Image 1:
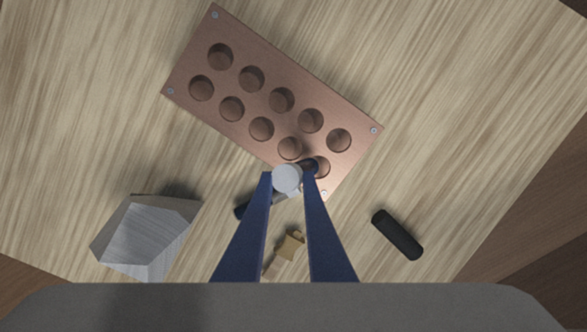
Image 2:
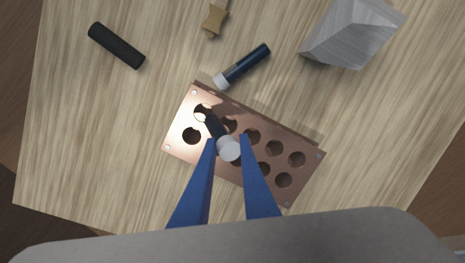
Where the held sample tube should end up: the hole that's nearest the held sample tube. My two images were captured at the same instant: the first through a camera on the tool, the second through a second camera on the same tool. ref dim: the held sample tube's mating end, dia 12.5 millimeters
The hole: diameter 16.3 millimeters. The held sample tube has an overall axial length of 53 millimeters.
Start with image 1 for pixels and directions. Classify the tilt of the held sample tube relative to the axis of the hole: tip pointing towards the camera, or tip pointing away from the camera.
Away
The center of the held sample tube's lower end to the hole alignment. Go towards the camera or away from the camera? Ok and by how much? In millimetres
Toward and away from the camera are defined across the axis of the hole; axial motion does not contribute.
Away, 5 mm
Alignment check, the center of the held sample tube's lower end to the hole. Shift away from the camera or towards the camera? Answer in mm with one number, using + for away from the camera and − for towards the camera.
+5
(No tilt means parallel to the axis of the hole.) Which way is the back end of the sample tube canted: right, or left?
It's canted left.
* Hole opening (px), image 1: (318, 167)
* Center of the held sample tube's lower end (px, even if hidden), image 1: (309, 166)
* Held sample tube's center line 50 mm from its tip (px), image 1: (286, 177)
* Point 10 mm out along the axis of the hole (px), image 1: (319, 172)
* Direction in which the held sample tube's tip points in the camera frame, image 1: [0.29, -0.11, 0.95]
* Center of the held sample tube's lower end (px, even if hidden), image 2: (210, 119)
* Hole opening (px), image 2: (203, 113)
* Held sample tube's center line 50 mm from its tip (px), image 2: (229, 149)
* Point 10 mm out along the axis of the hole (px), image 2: (202, 116)
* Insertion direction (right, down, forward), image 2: [0.00, -0.30, 0.95]
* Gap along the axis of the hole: 9 mm
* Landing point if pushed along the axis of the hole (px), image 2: (211, 116)
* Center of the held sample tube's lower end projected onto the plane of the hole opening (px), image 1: (309, 162)
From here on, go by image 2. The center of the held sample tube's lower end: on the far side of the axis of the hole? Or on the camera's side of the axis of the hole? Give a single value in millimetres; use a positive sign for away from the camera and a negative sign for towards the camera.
+1
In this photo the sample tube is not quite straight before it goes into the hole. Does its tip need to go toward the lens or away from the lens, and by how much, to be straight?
Away from the lens, 2°
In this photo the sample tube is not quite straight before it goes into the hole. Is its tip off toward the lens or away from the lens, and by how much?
Toward the lens, 2°
